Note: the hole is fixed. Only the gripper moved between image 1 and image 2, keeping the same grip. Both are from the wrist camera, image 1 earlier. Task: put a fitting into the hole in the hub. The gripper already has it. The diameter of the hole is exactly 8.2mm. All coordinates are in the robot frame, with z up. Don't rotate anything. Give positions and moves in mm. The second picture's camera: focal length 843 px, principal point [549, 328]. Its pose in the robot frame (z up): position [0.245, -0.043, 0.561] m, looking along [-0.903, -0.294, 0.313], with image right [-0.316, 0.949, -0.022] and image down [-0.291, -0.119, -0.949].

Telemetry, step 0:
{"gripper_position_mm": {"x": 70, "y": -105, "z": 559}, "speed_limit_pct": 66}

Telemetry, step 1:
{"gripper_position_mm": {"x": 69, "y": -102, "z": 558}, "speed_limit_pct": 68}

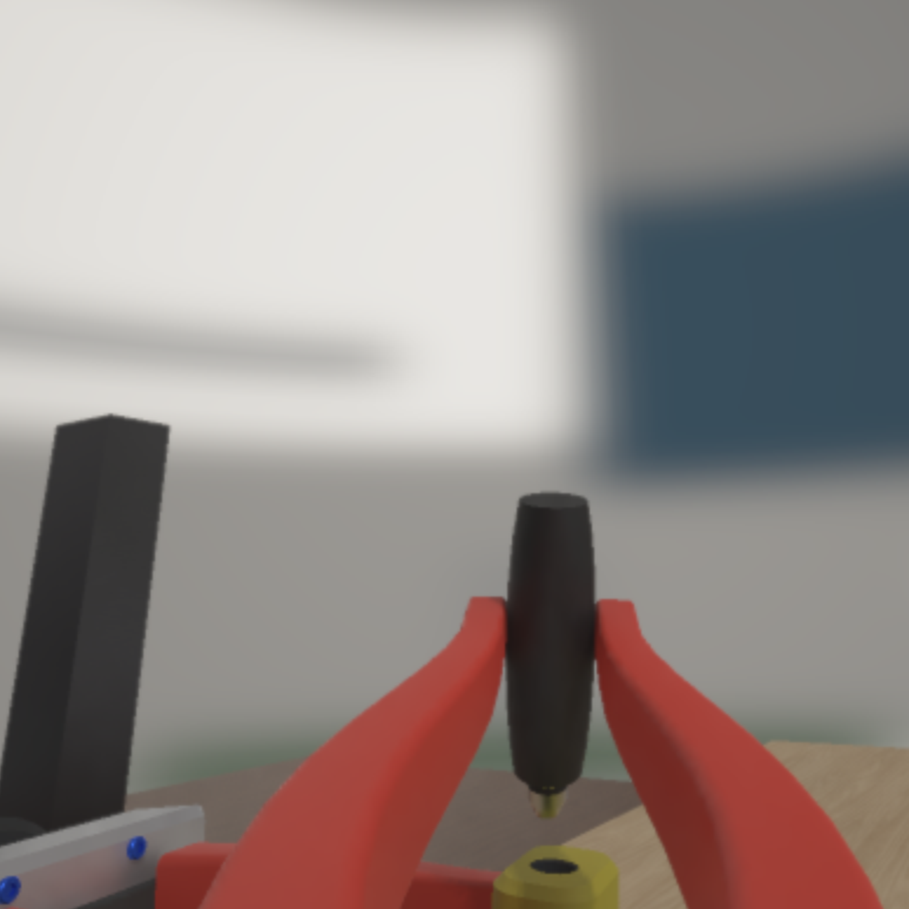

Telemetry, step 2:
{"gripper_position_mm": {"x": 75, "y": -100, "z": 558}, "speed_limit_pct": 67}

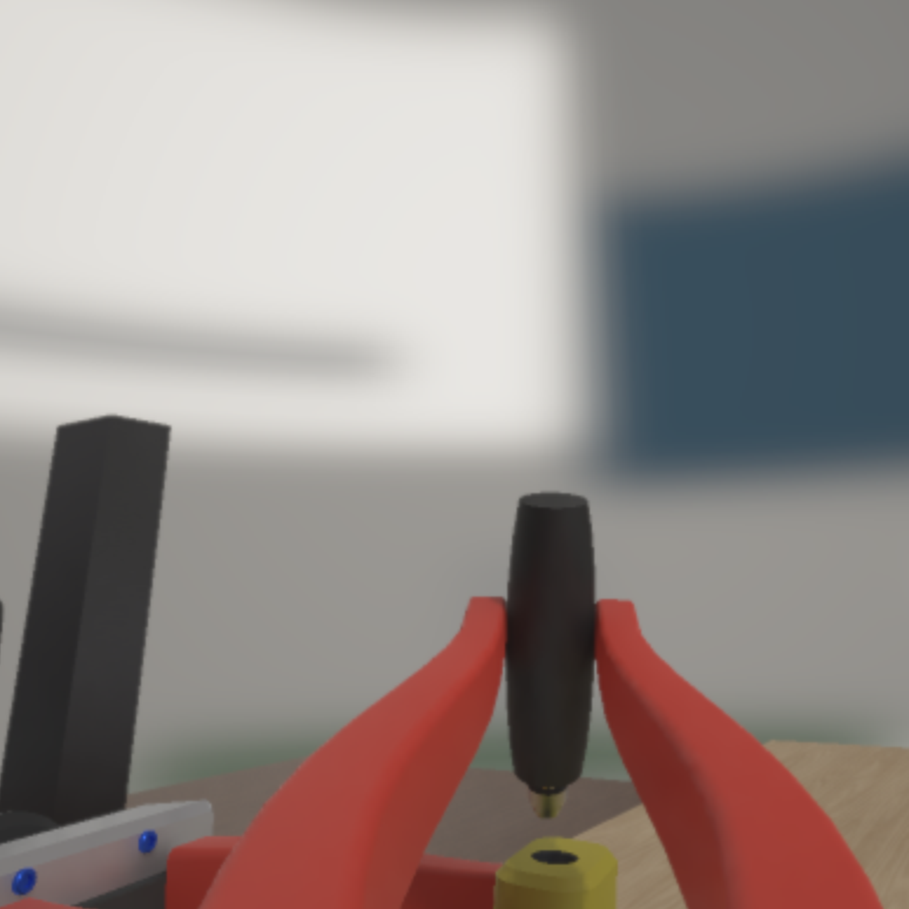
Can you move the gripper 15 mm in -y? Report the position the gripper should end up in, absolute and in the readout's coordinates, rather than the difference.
{"x": 75, "y": -115, "z": 558}

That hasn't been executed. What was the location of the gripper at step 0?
{"x": 70, "y": -105, "z": 559}
